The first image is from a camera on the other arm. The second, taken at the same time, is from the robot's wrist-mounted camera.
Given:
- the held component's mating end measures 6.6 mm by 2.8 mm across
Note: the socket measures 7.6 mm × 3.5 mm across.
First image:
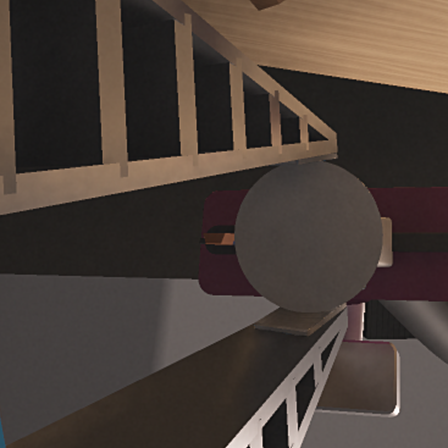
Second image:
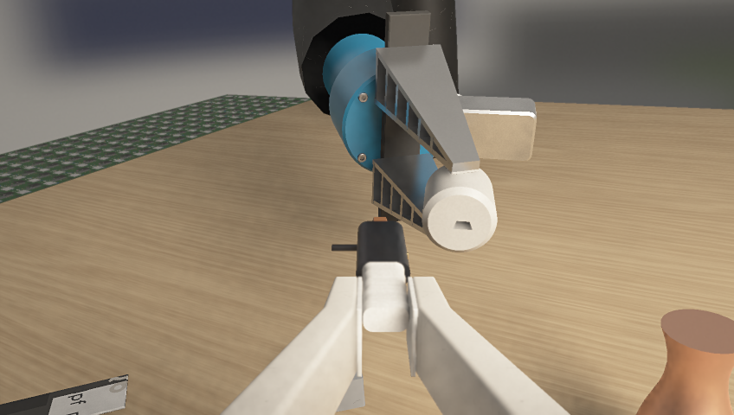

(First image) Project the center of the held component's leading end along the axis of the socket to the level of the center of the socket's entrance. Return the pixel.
(202, 242)
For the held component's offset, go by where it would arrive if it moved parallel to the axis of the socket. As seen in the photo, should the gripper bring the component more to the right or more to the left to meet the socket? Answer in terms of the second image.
It should bring it more to the right.
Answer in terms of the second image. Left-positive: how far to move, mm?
-31.1 mm
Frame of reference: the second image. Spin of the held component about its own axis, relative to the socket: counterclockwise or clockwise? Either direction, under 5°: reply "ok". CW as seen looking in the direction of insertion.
ok
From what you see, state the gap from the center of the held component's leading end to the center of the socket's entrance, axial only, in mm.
9.7
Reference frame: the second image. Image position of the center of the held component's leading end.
(379, 220)
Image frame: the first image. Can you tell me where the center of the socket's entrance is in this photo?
(326, 220)
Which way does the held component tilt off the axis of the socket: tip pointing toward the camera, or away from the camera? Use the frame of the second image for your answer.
Away
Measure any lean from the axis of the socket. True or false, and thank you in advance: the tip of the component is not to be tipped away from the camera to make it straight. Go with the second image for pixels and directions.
True
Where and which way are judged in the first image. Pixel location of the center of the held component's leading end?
(213, 238)
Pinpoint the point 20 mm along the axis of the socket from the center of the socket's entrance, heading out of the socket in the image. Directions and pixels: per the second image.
(463, 252)
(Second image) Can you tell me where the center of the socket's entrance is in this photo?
(462, 225)
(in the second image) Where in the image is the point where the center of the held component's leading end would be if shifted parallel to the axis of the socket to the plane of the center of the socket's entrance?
(382, 208)
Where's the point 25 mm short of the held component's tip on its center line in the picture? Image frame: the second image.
(381, 246)
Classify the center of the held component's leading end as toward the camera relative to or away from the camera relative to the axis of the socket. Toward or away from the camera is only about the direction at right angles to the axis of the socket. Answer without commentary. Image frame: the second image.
Toward
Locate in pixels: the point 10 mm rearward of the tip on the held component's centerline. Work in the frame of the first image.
(228, 239)
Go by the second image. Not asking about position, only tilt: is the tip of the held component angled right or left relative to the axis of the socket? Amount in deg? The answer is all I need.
7° left
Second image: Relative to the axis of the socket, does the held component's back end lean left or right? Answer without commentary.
Right
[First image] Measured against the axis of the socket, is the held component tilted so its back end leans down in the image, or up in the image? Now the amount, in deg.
8° down
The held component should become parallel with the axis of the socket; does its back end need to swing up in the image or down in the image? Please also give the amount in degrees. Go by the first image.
8° up
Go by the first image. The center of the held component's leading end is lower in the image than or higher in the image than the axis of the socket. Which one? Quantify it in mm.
5.5 mm lower
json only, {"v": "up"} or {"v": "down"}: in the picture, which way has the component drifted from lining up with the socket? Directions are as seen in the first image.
{"v": "down"}
